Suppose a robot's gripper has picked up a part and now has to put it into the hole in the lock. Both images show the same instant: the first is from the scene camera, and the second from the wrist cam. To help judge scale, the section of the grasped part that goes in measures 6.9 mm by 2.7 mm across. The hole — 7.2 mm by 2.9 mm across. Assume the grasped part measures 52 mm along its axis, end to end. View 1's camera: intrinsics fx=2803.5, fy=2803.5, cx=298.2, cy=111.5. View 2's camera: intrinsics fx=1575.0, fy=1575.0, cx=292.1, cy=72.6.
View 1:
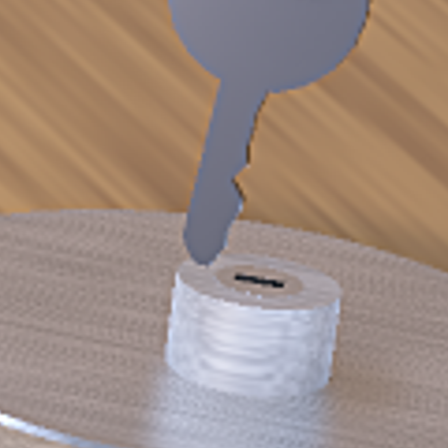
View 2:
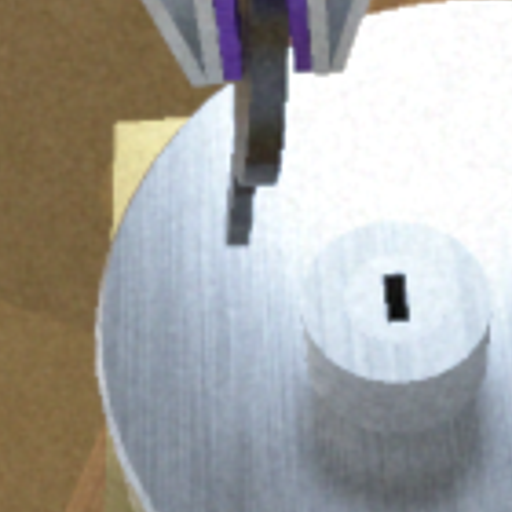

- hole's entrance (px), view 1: (259, 281)
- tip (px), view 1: (203, 263)
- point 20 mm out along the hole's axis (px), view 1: (278, 147)
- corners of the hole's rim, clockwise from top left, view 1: (236, 273), (285, 282), (282, 288), (233, 279)
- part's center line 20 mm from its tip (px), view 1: (237, 121)
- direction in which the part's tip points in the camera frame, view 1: [-0.24, 0.96, 0.13]
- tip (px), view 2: (236, 239)
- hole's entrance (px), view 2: (395, 297)
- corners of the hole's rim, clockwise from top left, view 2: (381, 274), (404, 272), (410, 321), (386, 323)
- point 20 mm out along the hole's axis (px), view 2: (394, 203)
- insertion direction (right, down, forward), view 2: [0.06, 0.65, 0.76]
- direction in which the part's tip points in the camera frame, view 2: [-0.09, 0.59, 0.80]
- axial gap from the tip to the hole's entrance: 7 mm
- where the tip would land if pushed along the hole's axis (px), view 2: (241, 273)
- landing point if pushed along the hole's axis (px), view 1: (196, 315)
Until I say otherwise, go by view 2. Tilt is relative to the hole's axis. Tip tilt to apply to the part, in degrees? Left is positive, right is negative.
-8°
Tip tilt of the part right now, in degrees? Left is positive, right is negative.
+8°
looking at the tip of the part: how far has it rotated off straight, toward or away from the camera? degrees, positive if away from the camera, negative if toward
+5°
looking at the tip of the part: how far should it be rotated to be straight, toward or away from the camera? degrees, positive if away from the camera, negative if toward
-5°
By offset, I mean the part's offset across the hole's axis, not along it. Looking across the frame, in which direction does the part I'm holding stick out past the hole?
To the left.
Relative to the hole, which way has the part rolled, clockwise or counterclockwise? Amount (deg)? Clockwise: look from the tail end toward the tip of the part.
0°
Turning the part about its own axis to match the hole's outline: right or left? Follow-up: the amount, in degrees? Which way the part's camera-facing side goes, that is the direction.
0°
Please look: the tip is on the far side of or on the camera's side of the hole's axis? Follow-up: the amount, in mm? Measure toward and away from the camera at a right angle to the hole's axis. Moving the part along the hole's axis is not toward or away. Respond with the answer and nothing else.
5 mm to the far side
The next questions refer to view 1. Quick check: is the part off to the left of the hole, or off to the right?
It's off to the left.
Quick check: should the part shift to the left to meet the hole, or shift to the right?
It should shift to the right.
